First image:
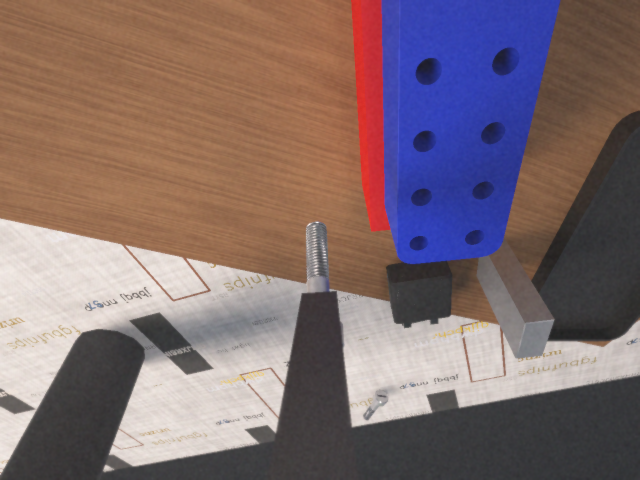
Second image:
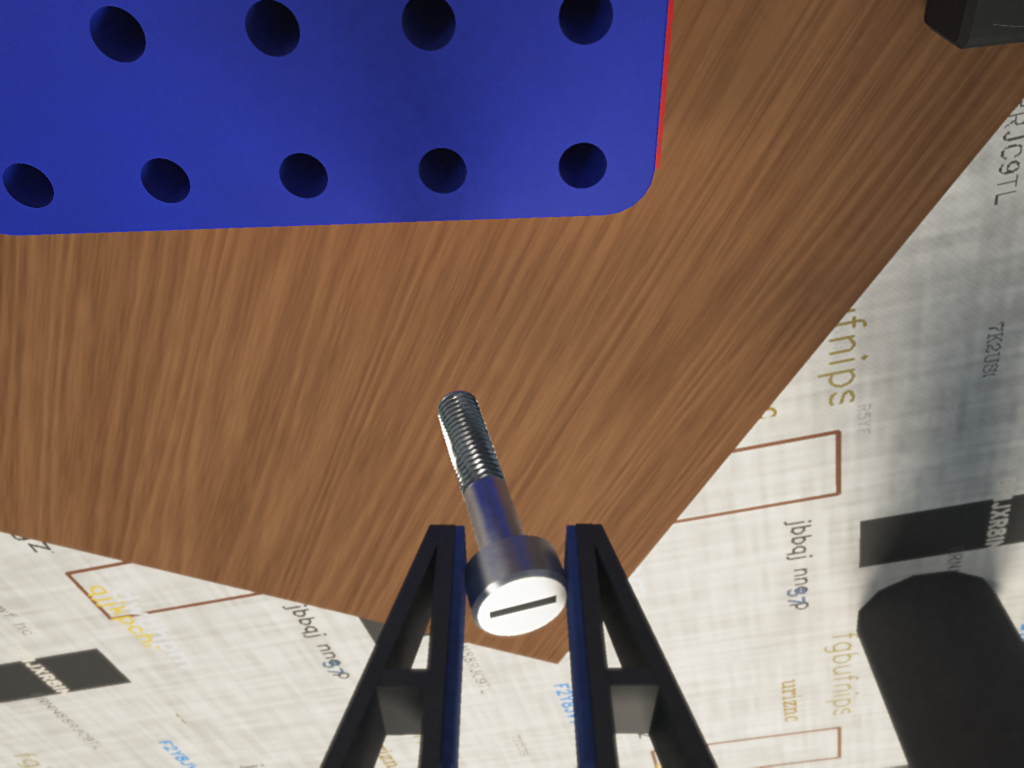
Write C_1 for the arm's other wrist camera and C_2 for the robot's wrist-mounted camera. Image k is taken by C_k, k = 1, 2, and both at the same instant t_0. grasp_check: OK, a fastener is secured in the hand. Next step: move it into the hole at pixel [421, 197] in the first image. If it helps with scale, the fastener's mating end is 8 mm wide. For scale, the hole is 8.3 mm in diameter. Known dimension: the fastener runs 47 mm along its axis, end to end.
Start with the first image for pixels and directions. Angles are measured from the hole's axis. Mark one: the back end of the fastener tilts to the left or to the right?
left

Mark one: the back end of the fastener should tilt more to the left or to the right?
right

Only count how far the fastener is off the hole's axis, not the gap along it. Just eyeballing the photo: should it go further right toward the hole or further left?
It should go further right.

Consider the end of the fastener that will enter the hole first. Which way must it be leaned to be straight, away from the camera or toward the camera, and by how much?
Away from the camera, 14°

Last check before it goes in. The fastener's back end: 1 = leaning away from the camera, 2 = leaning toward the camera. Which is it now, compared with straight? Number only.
1
